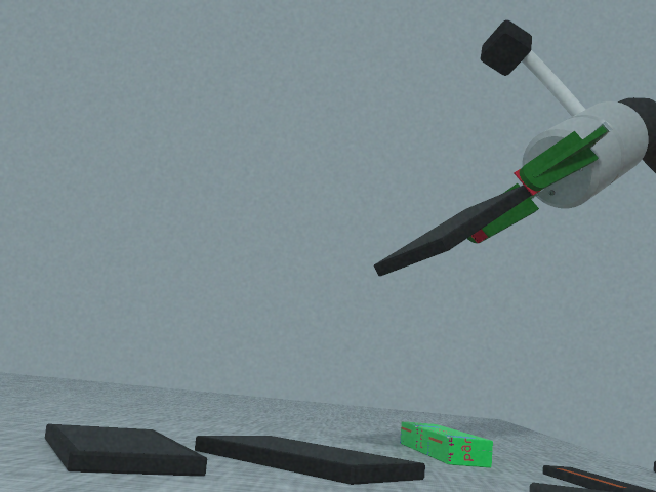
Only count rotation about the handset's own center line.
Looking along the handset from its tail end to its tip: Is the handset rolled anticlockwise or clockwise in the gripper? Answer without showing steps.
Anticlockwise
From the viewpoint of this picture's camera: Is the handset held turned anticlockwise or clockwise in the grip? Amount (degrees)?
17° clockwise
